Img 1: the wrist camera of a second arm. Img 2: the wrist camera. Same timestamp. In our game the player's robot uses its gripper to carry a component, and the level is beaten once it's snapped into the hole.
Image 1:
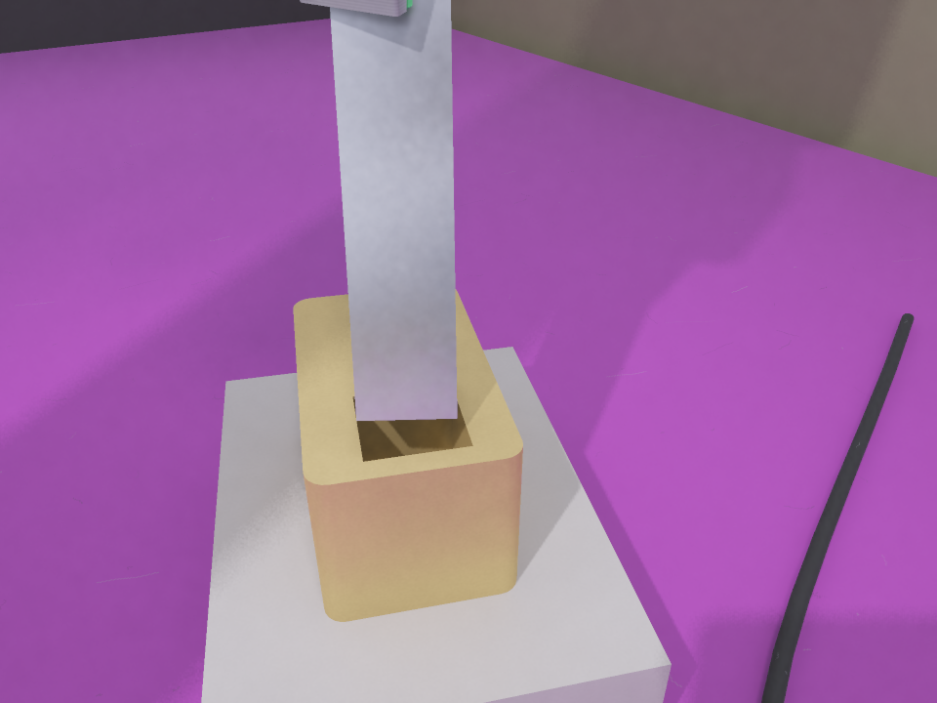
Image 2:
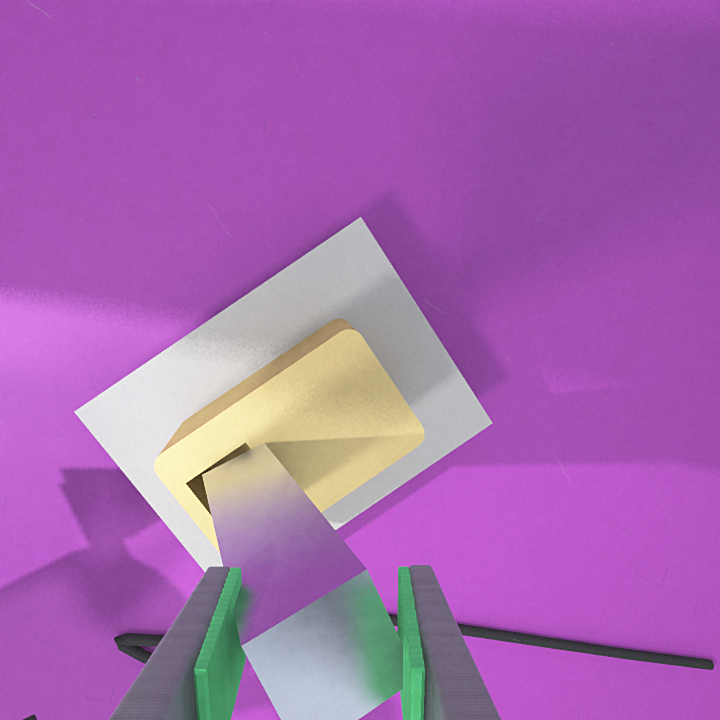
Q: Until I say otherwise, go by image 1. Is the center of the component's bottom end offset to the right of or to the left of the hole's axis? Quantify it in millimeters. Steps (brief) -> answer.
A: Tip at (408, 399), hole at (410, 420)
Gap along the axis ≈ 2.6 mm
Pushed straight in, it lands at (409, 408)
Its miss has a component of 0.4 px left
Scale that way ≈ 4.31 px/mm
Offset = 0.4 / 4.31 = 0.1 mm
Answer: Left, 0.1 mm
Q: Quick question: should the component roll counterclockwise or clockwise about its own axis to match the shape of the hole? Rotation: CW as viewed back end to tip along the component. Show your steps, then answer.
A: Across its tip, its midline runs from (361, 400) to (456, 398)
Matched to the hole, that would run from (361, 404) to (455, 395)
So it's rolled about 10° clockwise
Answer: Counterclockwise
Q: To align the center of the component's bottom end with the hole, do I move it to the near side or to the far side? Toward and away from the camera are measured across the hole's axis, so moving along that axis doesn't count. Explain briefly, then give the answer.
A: Image 1: tip at (408, 399), hole at (410, 420)
Image 2: tip at (248, 487), hole at (237, 490)
Let g be the gap along the axis, d the offset away from image 1's camera, and s the offset to the right in image 1
s ≈ -0.1 mm
In image 1 it looks 4.8 mm out along the axis: 0.79 g + 0.61 d = 4.8
In image 2 it looks -1.8 mm out along the axis: 0.38 g - 0.62 d + 0.69 s = -1.8
Solving: g = 2.7 mm, d = 4.4 mm
Answer: Near side
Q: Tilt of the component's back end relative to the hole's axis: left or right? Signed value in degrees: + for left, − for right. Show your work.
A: Tip at (408, 399)
50 mm back along its center line: (400, 181)
If it were straight, that would be at (397, 195)
The difference has a component of 3.3 px right
At about 4.9 px/mm, that's 3.3 / 4.9 = 0.7 mm
Its back end leans asin(0.7 / 50) = 1° that way, so its tip points left
Answer: -1
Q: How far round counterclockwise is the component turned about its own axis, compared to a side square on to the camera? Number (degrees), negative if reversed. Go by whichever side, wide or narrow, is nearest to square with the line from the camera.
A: -3
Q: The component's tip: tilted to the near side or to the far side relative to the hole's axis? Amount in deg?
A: Near side, 13°
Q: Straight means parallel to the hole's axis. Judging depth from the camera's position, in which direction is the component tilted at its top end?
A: Away from the camera's position
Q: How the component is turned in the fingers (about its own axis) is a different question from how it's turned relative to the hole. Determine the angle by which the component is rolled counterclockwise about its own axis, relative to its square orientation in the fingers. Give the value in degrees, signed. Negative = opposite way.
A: 24
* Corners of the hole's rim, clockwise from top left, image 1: (352, 396), (451, 384), (473, 446), (363, 461)
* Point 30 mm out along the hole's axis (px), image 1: (404, 306)
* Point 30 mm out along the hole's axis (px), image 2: (227, 530)
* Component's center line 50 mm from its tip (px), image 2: (274, 540)
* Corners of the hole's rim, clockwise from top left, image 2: (185, 483), (245, 442), (287, 497), (228, 538)
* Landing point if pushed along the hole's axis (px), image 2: (248, 484)
